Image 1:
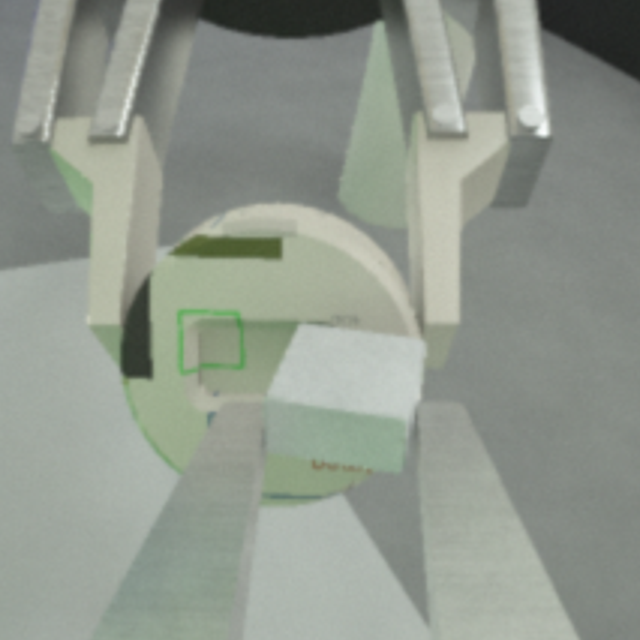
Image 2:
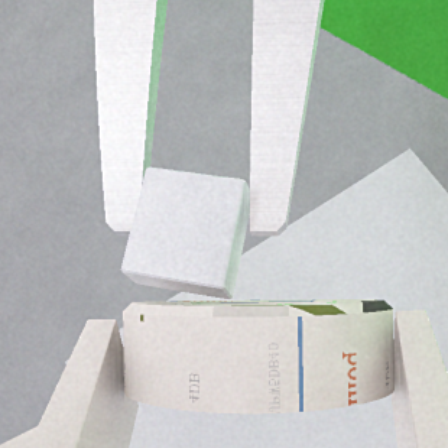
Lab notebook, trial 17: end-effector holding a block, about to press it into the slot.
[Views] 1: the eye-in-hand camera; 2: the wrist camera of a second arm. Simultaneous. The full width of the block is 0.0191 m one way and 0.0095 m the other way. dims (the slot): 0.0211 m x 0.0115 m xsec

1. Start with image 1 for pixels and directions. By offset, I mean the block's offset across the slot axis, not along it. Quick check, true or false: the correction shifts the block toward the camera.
False
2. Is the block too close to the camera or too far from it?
Too close
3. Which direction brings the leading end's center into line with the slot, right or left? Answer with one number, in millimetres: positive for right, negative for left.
-14.2
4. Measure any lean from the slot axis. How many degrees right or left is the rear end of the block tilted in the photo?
8° left.
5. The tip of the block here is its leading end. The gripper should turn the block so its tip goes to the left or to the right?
So the tip goes to the left.
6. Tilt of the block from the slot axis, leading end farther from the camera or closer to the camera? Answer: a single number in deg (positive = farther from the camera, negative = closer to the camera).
-14
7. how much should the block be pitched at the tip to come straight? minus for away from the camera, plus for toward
-14°
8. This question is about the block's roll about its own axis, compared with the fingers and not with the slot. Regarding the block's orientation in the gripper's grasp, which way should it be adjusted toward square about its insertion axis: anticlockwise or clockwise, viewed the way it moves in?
Anticlockwise
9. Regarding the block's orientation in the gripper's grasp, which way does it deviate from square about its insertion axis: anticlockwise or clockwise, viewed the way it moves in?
Clockwise
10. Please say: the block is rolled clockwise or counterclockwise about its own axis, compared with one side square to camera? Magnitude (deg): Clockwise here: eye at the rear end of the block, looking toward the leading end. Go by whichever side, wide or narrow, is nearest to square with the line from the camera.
Counterclockwise, 12 deg
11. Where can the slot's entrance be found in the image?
(263, 368)
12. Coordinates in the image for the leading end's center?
(360, 357)
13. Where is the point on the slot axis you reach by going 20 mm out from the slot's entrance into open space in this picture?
(248, 417)
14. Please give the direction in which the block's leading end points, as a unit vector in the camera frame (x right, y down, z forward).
[0.17, -0.46, 0.87]
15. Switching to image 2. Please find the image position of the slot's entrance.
(261, 302)
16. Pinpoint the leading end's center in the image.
(176, 286)
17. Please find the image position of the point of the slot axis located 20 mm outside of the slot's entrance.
(260, 191)
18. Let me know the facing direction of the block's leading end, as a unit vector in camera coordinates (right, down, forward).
[-0.17, 0.90, -0.41]
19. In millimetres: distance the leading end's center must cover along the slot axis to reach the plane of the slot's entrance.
3.0 mm
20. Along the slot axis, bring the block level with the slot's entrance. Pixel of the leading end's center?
(176, 303)
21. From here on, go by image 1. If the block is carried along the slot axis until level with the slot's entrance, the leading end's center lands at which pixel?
(360, 351)
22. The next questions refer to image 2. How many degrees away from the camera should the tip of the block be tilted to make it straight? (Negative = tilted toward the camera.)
11°
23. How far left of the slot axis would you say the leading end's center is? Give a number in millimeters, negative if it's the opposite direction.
15.1
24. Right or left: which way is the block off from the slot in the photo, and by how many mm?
Left, 15.1 mm
